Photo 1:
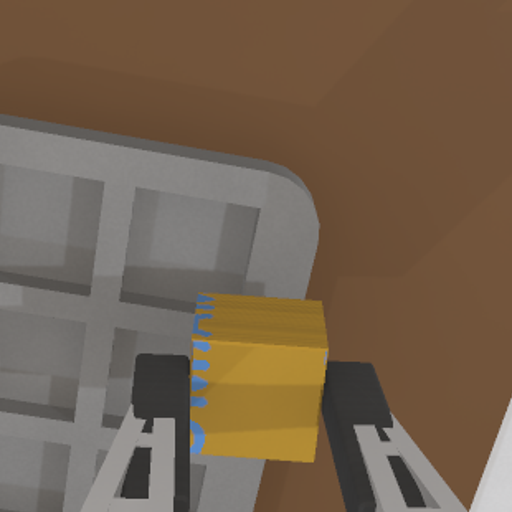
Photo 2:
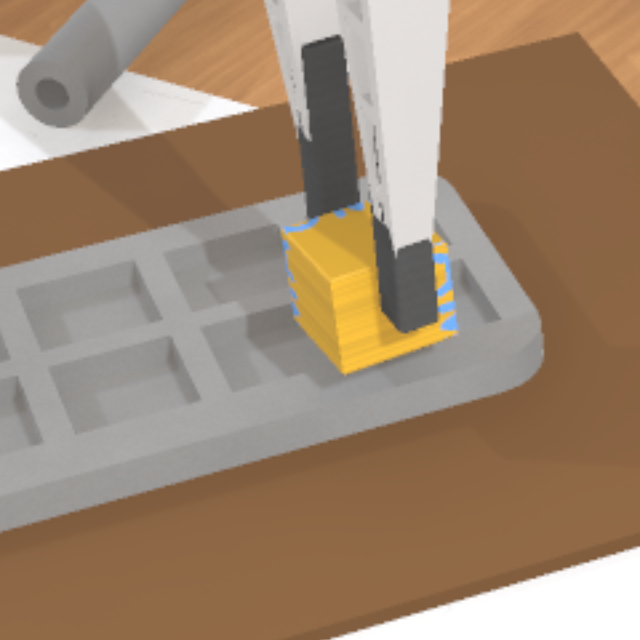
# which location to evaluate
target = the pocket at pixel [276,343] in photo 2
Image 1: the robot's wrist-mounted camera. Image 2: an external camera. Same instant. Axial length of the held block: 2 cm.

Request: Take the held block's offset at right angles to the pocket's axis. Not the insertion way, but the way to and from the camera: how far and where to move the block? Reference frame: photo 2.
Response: 11.6 mm farther from the camera
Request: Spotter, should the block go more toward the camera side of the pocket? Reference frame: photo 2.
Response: No
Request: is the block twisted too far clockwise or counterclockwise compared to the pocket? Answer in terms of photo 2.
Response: counterclockwise
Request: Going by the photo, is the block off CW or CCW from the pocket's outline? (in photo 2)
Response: It's off 7° CCW.
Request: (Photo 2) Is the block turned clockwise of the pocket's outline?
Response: No.
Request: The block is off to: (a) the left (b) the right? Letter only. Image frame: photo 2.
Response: b
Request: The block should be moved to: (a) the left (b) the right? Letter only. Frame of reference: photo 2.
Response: a
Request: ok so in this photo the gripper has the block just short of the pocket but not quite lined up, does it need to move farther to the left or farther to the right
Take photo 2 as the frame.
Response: farther to the left
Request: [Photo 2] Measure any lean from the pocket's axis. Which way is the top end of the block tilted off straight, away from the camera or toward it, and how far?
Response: Away from the camera, 2 degrees
